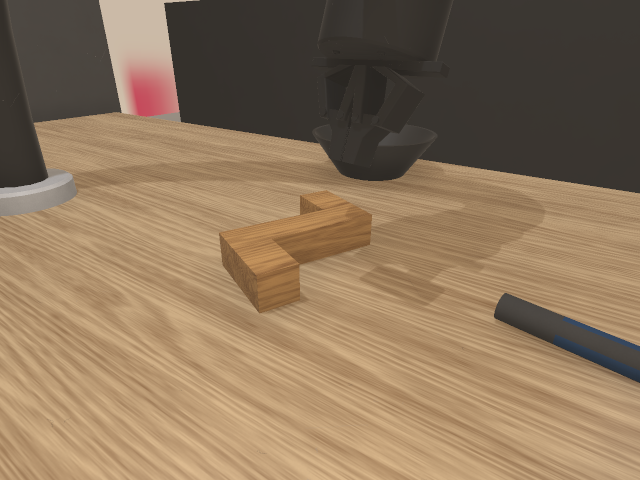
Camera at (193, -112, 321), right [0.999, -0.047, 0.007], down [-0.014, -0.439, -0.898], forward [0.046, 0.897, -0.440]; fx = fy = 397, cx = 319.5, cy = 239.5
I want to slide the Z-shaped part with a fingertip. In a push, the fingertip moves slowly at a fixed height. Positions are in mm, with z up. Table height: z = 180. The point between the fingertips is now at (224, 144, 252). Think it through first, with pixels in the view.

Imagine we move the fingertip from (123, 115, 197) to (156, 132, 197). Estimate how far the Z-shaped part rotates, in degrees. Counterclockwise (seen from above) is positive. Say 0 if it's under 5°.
Center of mass: (299, 239)
Path: (193, 259) to (248, 246)
The line of the push goes through the center of mass.
That leaves almost no lever to turn it.
Answer: 0
